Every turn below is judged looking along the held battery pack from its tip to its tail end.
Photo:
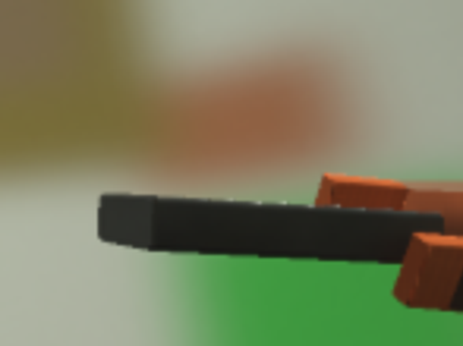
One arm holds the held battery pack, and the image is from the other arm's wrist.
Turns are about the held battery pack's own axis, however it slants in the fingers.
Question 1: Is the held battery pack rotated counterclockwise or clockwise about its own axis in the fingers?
counterclockwise
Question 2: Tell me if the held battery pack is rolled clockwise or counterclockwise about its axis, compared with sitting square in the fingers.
counterclockwise
